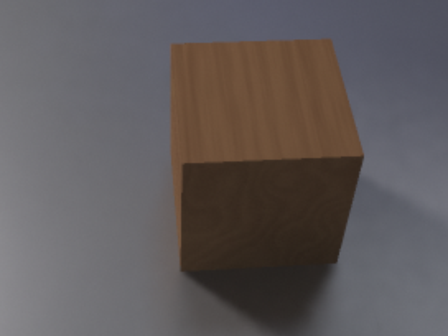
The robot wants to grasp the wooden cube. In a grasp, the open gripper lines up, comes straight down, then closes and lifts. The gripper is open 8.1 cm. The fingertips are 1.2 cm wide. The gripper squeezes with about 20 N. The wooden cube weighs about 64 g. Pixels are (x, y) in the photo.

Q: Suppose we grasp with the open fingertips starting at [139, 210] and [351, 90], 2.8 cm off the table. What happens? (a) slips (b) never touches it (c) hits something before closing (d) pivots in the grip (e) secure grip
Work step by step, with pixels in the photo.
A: Way in: clear.
The fingers overlap it by 1.9 cm from their tips.
Width at the pads: 6.3 cm
Once gripped, the pads press on it about 20° from head-on.
Weight: about 64 g
Center of mass: [255, 155], 0.1 cm horizontally from the middle of where it's gripped
The pads can hold that.
Answer: e
